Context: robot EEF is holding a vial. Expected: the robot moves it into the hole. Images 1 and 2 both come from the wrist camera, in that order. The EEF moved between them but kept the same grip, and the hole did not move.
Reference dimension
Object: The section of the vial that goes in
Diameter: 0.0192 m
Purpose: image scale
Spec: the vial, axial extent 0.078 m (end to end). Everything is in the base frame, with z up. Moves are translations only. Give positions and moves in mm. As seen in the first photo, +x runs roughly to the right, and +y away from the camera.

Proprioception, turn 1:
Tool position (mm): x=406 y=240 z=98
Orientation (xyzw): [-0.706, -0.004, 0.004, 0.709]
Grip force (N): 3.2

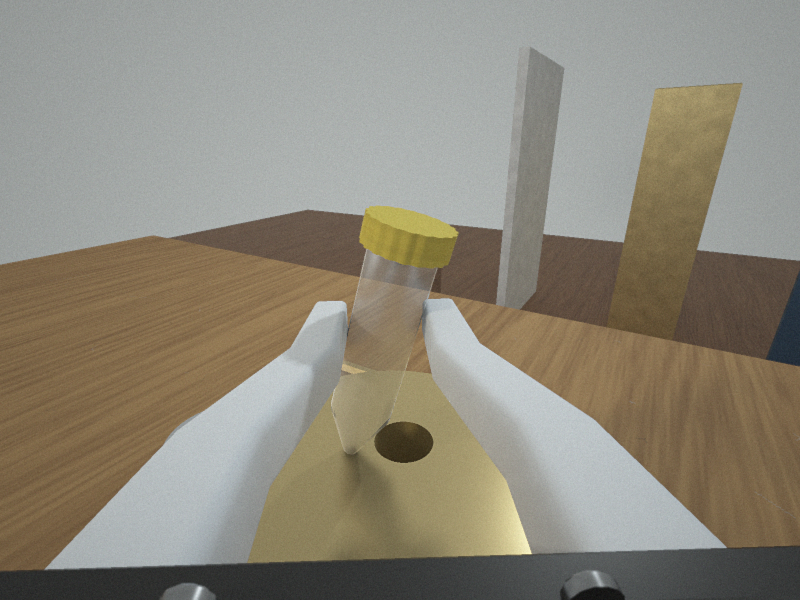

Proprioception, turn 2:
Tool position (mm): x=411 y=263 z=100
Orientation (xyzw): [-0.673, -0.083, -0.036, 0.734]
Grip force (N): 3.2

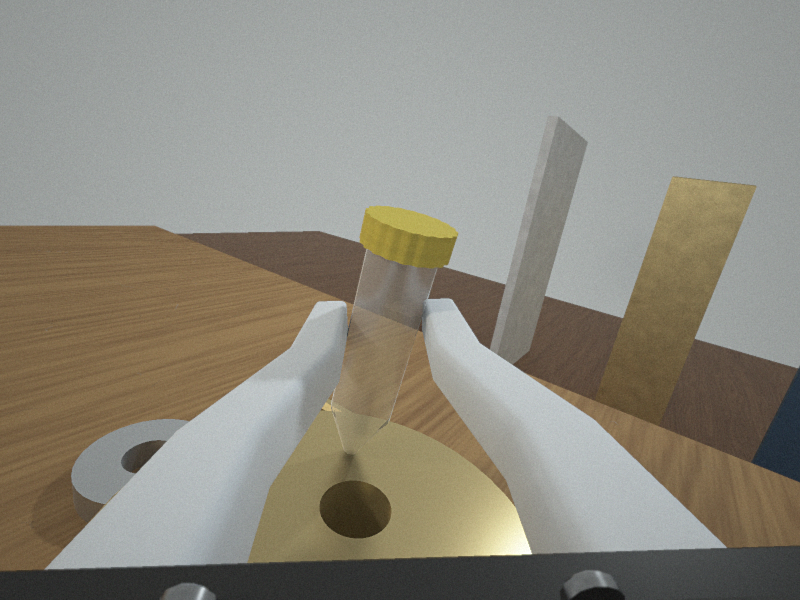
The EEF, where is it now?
x=411 y=263 z=100

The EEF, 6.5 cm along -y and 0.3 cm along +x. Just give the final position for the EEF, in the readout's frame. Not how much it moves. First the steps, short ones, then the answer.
Now at x=411 y=263 z=100
Move by x=3 y=-65 z=0
x: 411 + 3 = 414
y: 263 - 65 = 198
z: 100 + 0 = 100
=> x=414 y=198 z=100
